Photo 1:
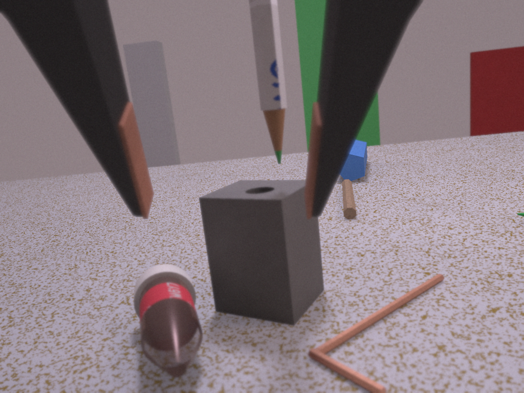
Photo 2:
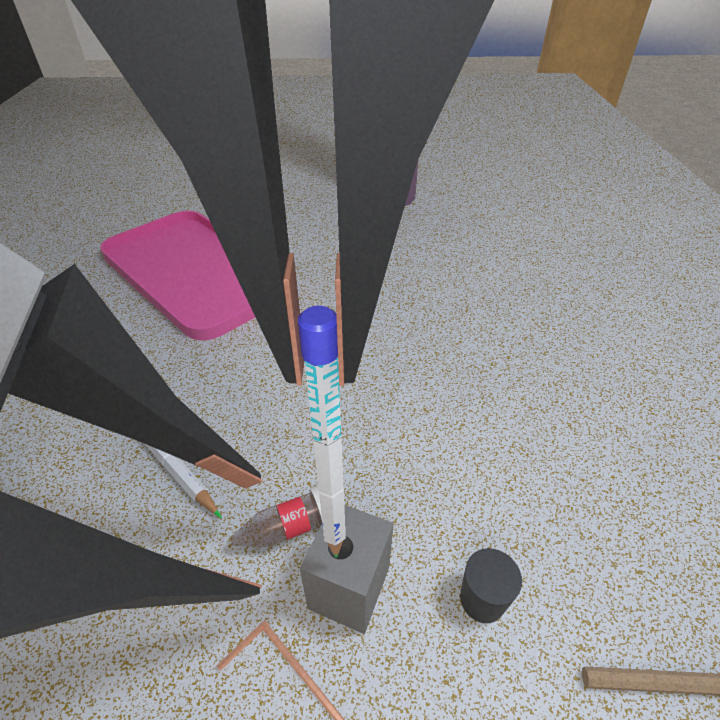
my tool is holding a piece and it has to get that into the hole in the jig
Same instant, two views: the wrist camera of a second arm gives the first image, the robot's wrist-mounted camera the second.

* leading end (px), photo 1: (279, 163)
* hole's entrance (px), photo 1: (259, 190)
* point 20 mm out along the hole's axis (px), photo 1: (253, 135)
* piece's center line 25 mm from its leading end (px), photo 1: (272, 91)
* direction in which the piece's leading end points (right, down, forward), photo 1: [0.11, 0.97, 0.23]
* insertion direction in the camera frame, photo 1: [0.11, 0.97, 0.23]
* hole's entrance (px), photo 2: (340, 547)
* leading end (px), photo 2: (336, 556)
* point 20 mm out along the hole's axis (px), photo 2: (339, 523)
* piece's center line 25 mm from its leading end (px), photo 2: (333, 525)
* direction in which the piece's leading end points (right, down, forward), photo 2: [0.00, 0.72, 0.70]
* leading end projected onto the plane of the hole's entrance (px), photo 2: (336, 566)
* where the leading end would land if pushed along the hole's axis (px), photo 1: (282, 189)
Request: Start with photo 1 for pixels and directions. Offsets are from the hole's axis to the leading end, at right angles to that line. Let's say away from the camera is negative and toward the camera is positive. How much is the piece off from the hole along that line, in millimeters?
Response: +2 mm
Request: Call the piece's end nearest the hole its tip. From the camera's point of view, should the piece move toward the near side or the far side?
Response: Toward the far side.
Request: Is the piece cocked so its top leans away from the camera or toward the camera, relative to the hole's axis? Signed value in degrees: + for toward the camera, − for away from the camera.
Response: 0
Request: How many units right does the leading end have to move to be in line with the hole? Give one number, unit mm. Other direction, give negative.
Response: -8
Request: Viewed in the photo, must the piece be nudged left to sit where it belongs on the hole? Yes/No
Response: Yes
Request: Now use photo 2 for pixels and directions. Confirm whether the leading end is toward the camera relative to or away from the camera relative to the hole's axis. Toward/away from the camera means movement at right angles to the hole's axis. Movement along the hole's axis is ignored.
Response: toward
